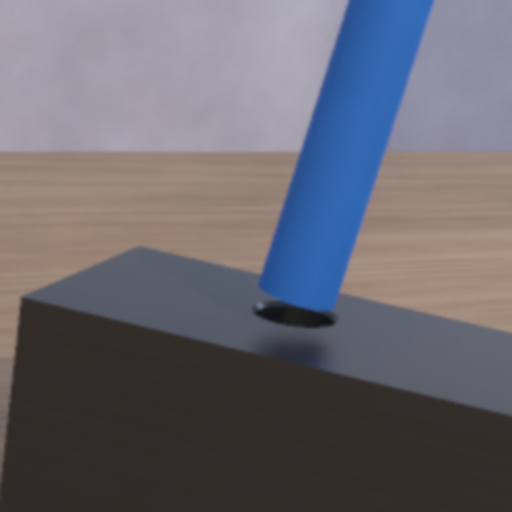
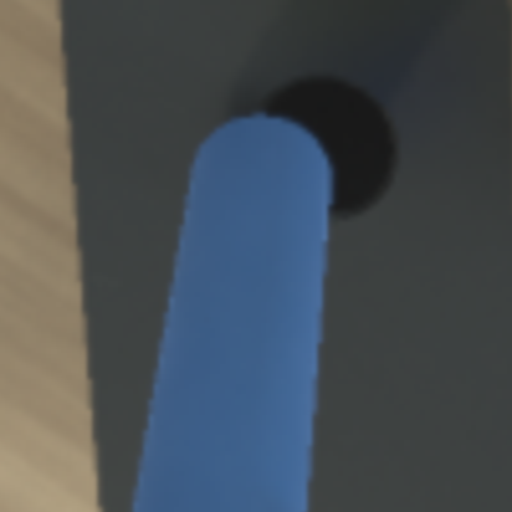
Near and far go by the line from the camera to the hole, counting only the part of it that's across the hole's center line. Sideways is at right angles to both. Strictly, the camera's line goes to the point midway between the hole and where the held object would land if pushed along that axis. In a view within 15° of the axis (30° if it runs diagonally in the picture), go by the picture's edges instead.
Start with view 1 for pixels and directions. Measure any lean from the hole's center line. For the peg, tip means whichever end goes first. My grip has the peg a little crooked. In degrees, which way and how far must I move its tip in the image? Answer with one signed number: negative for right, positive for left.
-10°

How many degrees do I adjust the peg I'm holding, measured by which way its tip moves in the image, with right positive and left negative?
10°

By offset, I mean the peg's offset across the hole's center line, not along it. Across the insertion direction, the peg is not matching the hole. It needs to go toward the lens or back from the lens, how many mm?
Back from the lens, 4.4 mm.

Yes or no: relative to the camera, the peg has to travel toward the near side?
No

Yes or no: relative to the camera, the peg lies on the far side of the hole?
No

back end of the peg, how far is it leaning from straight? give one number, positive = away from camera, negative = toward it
+2°

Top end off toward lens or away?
away
